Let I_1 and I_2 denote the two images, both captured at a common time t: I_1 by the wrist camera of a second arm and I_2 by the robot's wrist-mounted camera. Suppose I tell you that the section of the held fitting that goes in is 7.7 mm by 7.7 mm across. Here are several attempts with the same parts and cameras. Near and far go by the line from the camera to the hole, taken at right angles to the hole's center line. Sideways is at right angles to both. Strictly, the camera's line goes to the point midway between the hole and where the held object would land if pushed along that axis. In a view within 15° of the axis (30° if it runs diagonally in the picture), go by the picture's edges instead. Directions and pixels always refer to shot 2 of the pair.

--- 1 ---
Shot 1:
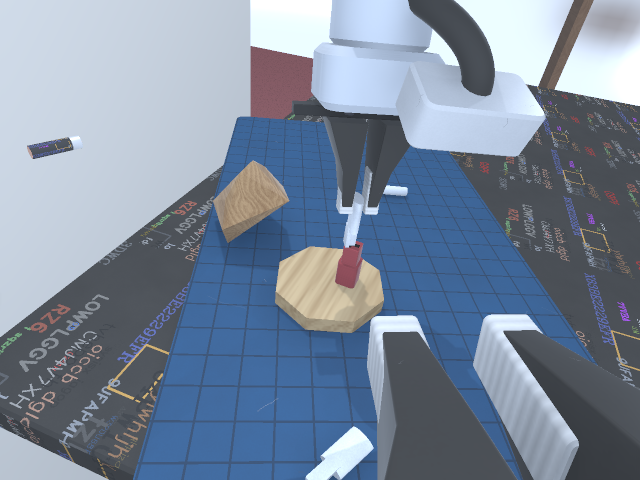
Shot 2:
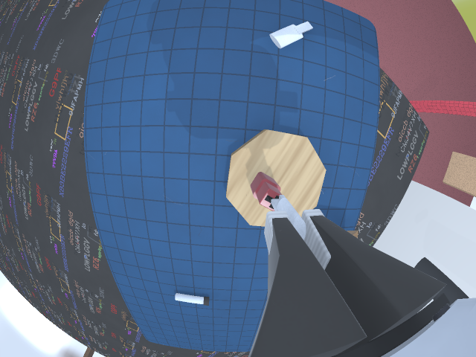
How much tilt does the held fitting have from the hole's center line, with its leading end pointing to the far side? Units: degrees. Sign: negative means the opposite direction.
0.0

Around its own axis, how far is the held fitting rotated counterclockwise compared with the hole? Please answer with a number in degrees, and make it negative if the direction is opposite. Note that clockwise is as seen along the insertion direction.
31.1

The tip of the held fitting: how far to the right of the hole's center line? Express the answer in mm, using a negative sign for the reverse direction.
2.7
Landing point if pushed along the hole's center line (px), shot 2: (276, 200)
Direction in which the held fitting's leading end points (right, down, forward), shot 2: [-0.04, -0.27, 0.96]

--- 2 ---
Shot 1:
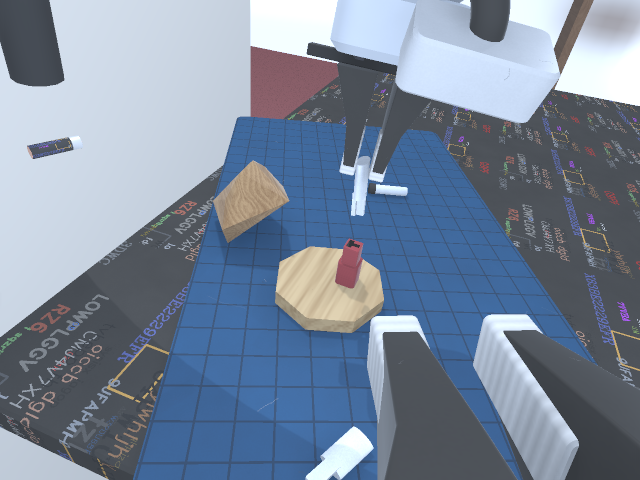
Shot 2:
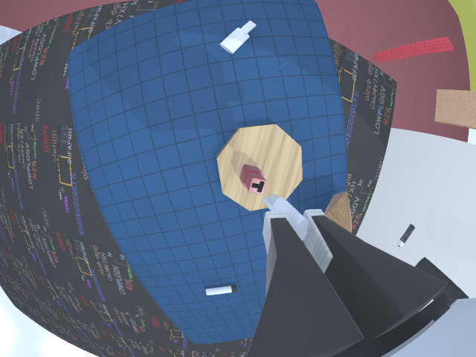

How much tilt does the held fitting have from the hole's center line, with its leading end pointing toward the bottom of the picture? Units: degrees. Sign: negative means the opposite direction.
-1.3

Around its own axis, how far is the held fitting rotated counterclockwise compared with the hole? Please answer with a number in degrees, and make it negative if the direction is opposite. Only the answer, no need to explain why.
-0.7

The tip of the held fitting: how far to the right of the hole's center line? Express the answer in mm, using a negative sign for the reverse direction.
1.0
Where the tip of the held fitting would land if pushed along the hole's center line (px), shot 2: (258, 184)
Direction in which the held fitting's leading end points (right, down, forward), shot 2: [-0.20, -0.31, 0.93]

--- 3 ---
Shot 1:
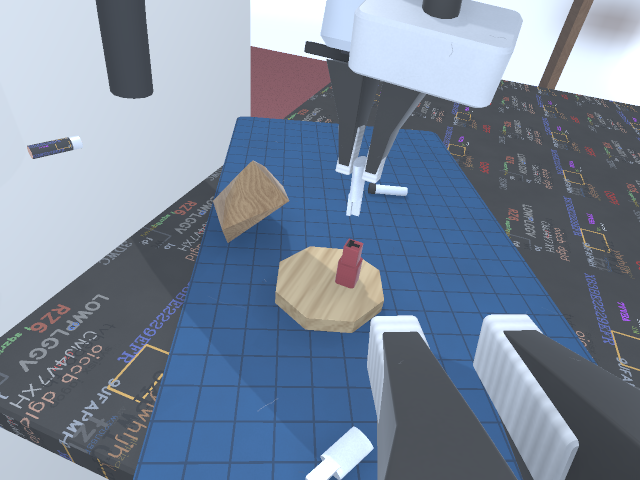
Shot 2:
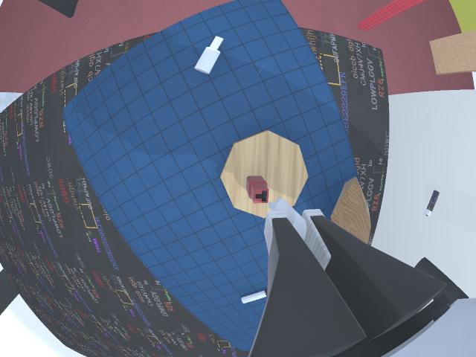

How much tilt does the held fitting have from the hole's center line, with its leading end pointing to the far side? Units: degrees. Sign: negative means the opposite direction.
1.0

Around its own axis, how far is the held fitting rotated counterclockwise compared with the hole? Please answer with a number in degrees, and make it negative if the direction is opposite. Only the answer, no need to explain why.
0.0

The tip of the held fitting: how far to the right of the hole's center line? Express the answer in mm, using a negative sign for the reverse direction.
5.3
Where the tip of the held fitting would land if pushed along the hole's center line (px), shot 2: (265, 189)
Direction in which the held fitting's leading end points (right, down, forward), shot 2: [-0.09, -0.21, 0.97]

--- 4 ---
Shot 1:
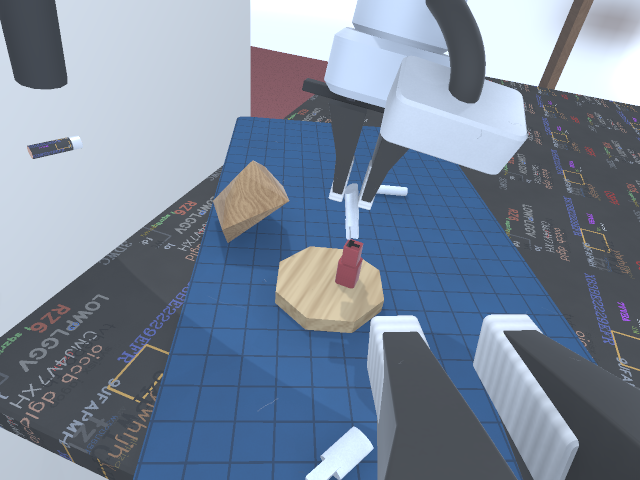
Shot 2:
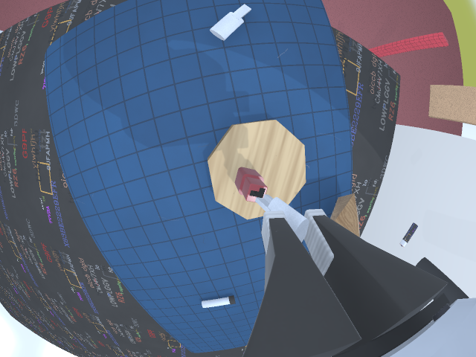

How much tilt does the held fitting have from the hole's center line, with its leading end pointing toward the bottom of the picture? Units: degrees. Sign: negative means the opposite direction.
-1.4

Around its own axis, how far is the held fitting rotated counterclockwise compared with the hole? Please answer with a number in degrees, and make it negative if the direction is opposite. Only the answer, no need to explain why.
-1.6

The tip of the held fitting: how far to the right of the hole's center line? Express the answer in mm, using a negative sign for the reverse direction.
1.2
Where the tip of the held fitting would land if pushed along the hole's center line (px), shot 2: (258, 196)
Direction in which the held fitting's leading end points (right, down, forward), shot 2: [-0.34, -0.31, 0.89]

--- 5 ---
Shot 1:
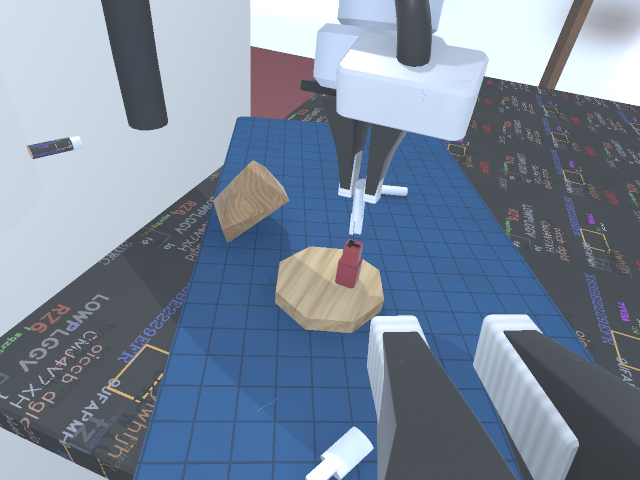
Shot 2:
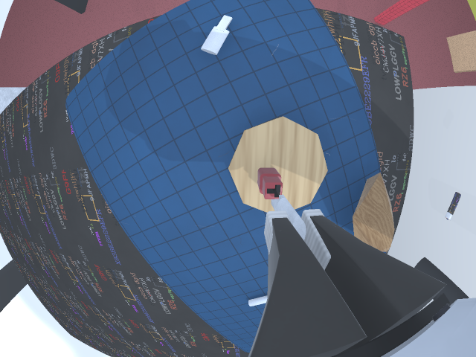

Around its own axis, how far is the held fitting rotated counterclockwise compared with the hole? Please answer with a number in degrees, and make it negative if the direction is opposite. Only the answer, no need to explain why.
4.0
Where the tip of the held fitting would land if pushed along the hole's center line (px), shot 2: (274, 195)
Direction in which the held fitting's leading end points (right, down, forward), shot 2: [-0.04, -0.27, 0.96]
